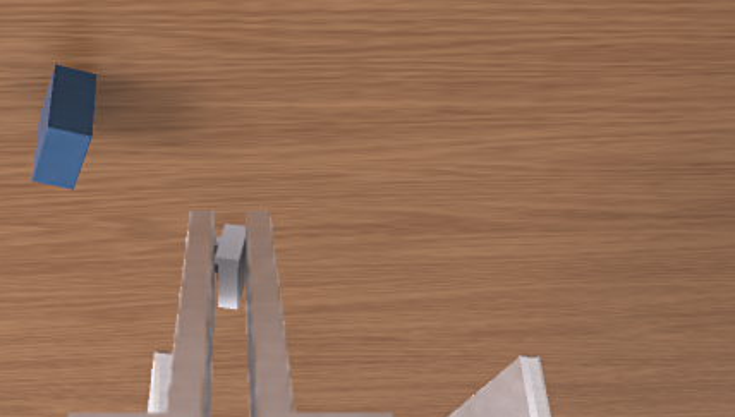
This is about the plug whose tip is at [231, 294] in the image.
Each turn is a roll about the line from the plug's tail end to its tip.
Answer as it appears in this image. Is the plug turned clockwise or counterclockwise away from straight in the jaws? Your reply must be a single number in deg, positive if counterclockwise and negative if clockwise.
-11

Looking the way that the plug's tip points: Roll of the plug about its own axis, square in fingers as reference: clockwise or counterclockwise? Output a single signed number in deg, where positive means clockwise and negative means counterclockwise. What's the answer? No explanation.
11

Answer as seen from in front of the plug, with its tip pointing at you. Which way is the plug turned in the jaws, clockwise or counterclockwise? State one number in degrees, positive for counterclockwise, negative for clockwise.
11
